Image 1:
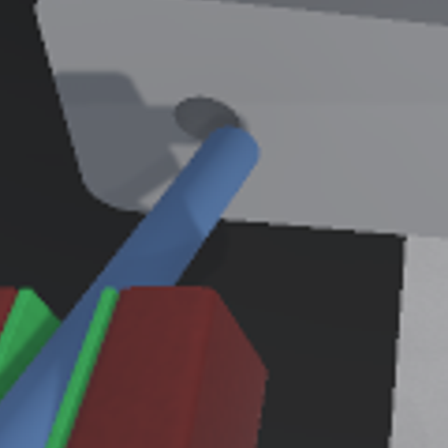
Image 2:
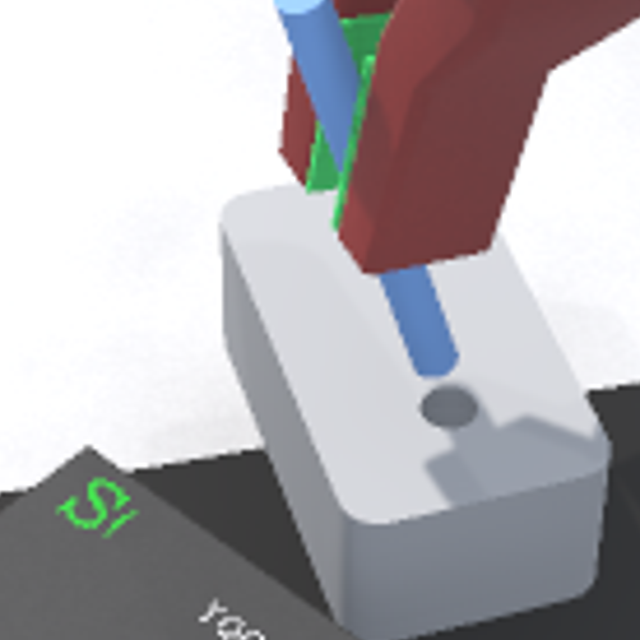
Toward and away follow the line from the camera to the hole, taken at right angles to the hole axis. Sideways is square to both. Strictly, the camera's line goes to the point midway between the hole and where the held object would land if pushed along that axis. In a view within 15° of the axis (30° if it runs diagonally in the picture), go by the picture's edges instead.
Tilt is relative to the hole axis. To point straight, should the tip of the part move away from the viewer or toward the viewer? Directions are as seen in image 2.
toward
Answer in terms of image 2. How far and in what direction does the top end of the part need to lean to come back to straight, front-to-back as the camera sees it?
8° away from the camera
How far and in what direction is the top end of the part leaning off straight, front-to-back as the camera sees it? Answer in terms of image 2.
8° toward the camera
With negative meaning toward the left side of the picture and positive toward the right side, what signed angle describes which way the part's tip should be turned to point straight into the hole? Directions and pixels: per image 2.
-14°
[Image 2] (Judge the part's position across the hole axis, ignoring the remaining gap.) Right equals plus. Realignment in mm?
1 mm
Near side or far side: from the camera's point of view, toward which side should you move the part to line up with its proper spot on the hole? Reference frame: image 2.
Near side
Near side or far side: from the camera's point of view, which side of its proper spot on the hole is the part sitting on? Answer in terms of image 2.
Far side
